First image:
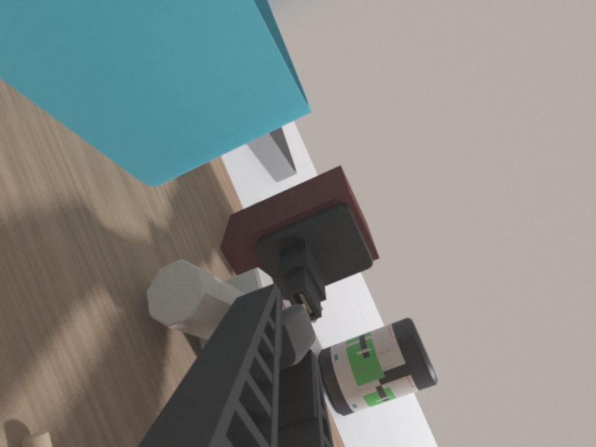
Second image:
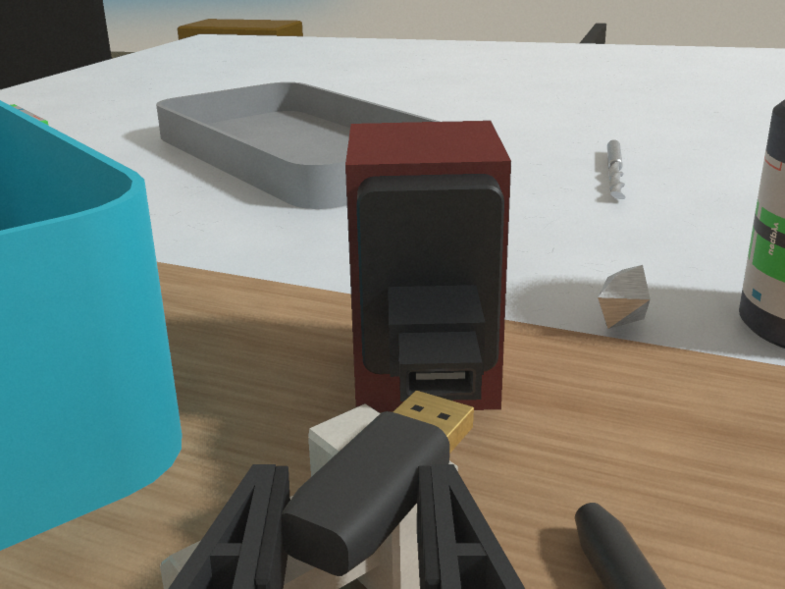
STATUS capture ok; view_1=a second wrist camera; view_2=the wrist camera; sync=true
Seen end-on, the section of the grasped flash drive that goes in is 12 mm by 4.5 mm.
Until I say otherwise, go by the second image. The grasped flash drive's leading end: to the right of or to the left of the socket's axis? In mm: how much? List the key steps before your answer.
Tip at (444, 408), socket at (440, 382)
Gap along the axis ≈ 9.5 mm
Pushed straight in, it lands at (441, 382)
Its miss has a component of 0.1 px right
Scale that way ≈ 5.13 px/mm
Offset = 0.1 / 5.13 = 0.0 mm
Answer: 0.0 mm

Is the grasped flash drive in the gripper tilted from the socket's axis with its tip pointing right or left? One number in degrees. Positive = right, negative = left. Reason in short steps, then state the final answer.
Tip at (444, 408)
30 mm back along its center line: (359, 496)
If it were straight, that would be at (457, 515)
The difference has a component of 96.4 px left
At about 6.45 px/mm, that's 96.4 / 6.45 = 14.9 mm
Its back end leans asin(14.9 / 30) = 30° that way, so its tip points right
Answer: 30

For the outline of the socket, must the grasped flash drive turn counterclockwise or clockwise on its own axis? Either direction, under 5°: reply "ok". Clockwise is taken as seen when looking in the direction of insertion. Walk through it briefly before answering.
Across its tip, its midline runs from (415, 399) to (473, 417)
Matched to the socket, that would run from (415, 400) to (474, 416)
So it's rolled about 1° clockwise
Answer: ok

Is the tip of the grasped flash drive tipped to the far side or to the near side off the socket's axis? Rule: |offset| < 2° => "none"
Far side

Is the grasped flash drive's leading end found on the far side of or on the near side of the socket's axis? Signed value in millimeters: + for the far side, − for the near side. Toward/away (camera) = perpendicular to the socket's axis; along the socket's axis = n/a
0.0

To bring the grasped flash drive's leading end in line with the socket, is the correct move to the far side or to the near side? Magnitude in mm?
0.0 mm

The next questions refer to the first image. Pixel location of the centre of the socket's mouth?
(303, 305)

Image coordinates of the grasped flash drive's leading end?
(304, 320)

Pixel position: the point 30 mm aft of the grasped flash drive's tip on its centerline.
(287, 336)

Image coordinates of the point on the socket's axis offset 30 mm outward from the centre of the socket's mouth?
(305, 360)

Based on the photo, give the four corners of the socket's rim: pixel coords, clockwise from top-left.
(290, 295), (302, 290), (316, 315), (304, 319)

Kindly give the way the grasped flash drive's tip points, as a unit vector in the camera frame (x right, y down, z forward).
[0.20, 0.06, 0.98]

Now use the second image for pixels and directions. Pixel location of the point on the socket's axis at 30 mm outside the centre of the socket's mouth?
(452, 477)

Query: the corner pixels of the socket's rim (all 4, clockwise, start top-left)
(408, 371), (473, 370), (472, 392), (409, 393)

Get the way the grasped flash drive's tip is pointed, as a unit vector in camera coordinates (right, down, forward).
[0.50, -0.35, 0.79]

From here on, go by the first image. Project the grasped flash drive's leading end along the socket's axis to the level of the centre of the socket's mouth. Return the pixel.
(303, 305)

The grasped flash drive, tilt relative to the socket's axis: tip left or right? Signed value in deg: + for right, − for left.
10
